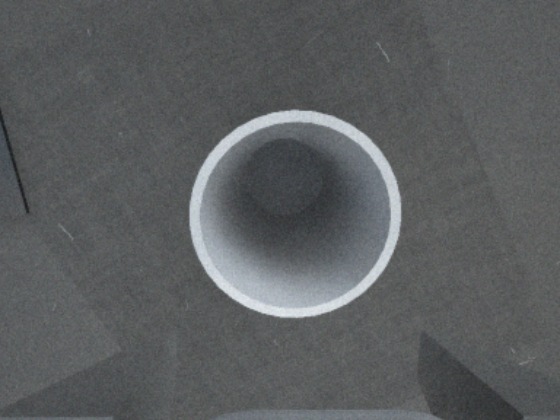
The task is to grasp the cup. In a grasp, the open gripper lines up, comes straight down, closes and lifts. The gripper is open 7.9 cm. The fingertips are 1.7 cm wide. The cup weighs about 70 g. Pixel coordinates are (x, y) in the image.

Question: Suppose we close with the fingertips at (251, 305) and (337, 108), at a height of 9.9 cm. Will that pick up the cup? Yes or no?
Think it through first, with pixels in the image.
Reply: Way in: clear.
The fingers overlap it by 1.2 cm from their tips.
Width at the pads: 7.1 cm
Once gripped, the pads press on it head-on.
Weight: about 70 g
Center of mass: (288, 192), 0.2 cm horizontally from the middle of where it's gripped
The pads can hold that.
Answer: Yes
